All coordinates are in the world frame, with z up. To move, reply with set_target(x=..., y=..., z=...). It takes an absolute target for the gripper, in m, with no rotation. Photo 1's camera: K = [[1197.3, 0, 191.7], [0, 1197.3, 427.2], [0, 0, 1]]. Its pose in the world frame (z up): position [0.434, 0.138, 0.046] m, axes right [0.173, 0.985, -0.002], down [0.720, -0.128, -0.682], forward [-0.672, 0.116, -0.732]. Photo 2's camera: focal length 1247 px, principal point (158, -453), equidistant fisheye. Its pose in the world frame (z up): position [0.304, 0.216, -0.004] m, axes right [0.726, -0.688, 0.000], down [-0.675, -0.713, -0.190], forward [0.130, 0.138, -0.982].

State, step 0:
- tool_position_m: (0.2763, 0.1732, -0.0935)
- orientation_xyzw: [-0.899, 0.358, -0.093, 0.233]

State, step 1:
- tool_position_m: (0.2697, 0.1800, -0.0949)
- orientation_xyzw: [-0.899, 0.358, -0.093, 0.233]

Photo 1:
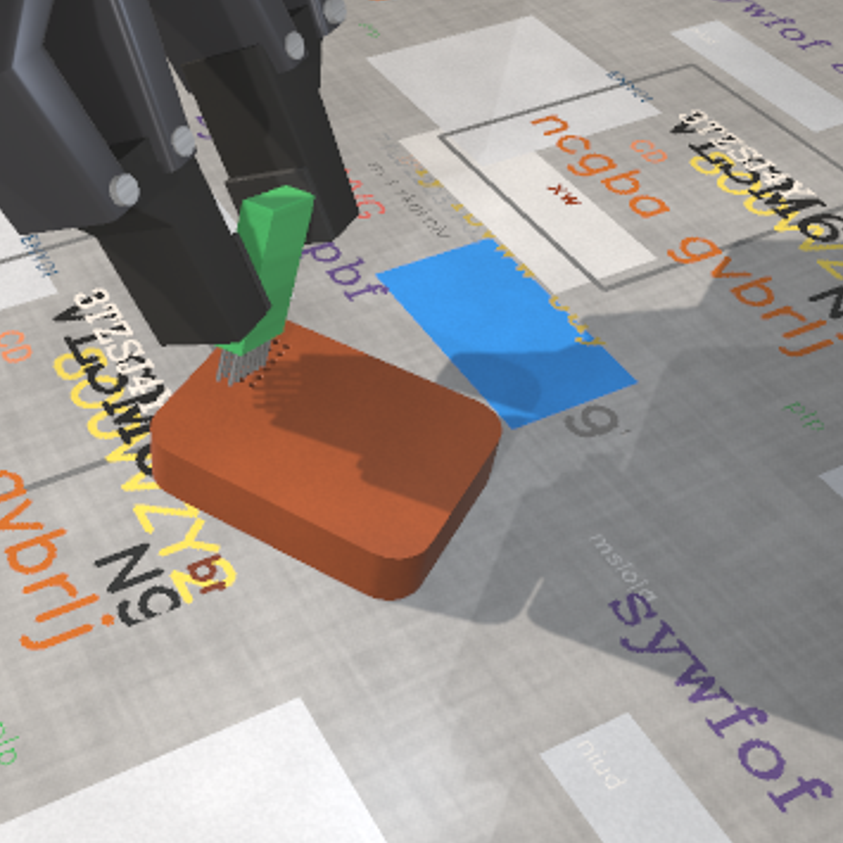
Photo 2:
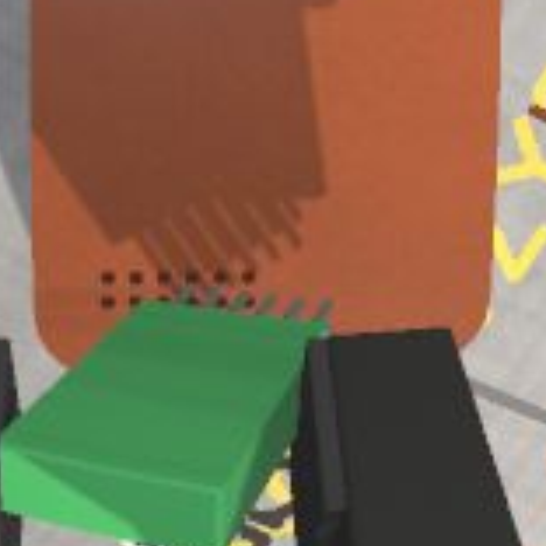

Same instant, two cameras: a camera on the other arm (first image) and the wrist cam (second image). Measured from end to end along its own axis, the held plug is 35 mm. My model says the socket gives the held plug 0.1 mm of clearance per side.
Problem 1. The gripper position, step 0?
(0.2763, 0.1732, -0.0935)
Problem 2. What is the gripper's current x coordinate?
0.2697
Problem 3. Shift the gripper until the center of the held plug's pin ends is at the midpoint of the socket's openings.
set_target(x=0.2652, y=0.1856, z=-0.0976)
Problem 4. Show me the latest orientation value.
[-0.899, 0.358, -0.093, 0.233]
